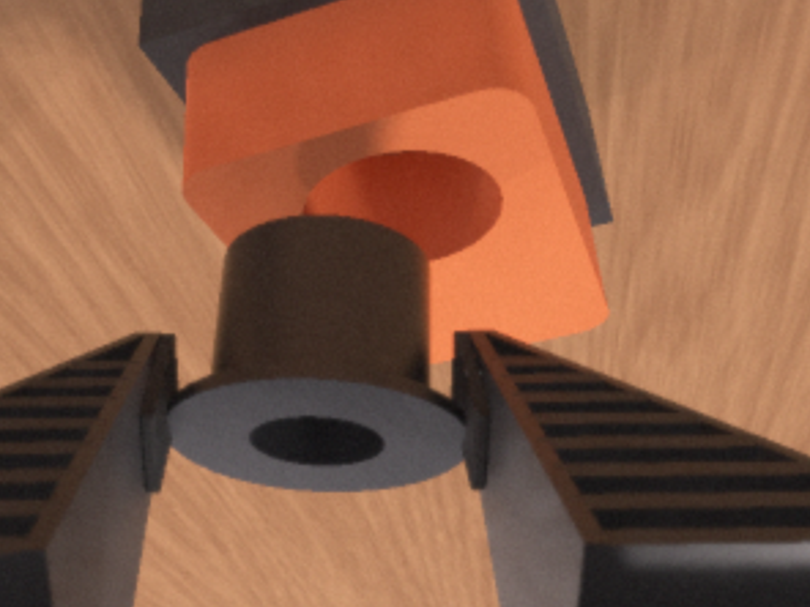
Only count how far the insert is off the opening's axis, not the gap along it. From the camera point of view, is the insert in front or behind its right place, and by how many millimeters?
In front, 4 mm
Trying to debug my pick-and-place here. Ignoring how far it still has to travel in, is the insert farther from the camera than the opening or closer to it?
Closer
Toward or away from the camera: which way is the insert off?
Toward the camera
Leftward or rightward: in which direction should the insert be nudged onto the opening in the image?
Rightward
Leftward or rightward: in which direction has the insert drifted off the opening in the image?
Leftward
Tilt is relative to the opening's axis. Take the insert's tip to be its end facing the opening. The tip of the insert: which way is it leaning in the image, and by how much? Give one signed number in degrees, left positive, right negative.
-5°
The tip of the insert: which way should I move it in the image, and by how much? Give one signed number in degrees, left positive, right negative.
5°
